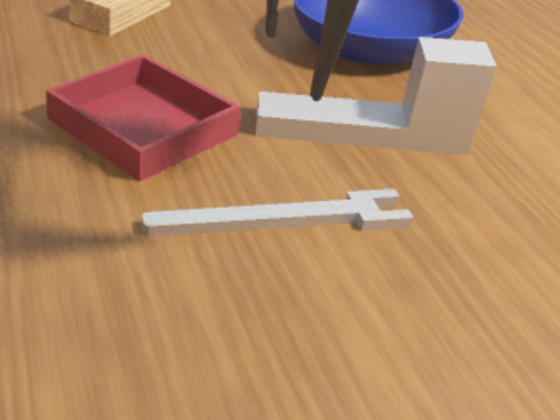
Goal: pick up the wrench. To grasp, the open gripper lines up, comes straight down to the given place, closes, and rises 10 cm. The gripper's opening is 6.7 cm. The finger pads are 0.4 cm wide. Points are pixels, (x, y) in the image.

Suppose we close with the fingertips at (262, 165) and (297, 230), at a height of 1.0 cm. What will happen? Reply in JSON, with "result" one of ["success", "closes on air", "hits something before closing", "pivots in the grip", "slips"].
{"result": "closes on air"}
